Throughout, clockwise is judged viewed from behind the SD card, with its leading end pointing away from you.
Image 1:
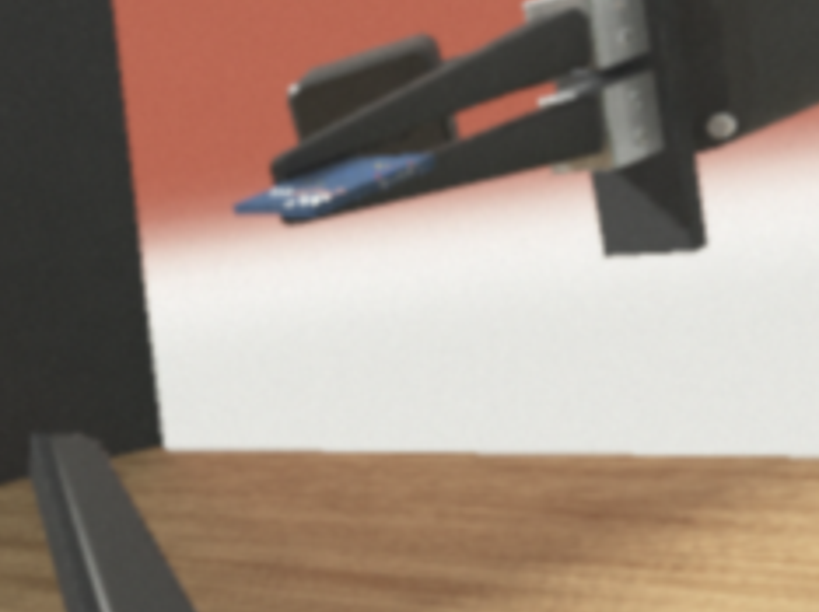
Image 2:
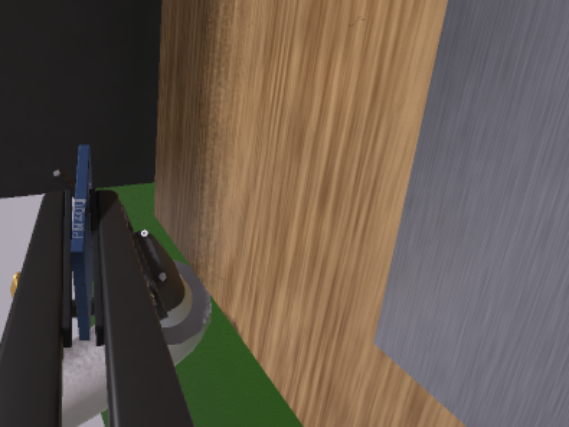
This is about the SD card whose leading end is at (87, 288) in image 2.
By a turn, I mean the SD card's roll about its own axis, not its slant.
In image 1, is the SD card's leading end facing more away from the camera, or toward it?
toward

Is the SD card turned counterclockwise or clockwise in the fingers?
clockwise
